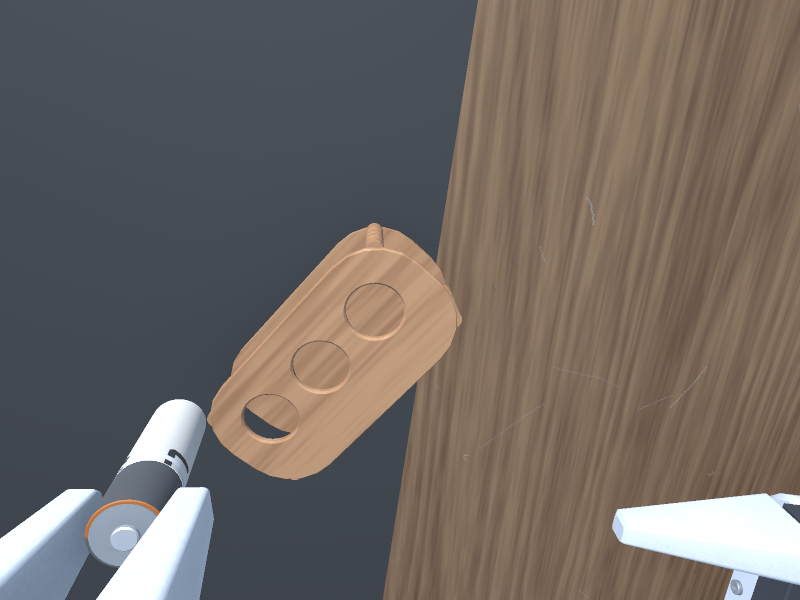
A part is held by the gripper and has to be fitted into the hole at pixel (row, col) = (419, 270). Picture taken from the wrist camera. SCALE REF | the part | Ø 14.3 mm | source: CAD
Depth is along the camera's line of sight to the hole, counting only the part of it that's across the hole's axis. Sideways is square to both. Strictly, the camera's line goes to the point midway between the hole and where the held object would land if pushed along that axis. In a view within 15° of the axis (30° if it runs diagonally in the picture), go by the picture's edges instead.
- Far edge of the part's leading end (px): [169, 445]
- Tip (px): [179, 422]
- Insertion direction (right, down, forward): [-0.05, -0.36, 0.93]
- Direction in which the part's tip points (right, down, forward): [-0.21, -0.19, 0.96]
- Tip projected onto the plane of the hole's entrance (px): [184, 414]
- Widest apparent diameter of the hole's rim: 55 px
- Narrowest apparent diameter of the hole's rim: 46 px
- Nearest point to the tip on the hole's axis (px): [267, 427]

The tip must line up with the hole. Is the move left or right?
Right

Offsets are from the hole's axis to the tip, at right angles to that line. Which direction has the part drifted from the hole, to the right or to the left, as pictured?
It has drifted to the left.

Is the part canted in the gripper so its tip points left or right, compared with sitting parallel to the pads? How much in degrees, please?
Left, 11°
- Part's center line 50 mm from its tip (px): [126, 535]

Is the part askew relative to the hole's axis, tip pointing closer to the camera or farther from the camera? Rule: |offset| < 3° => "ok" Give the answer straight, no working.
Farther

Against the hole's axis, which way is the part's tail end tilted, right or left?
Right
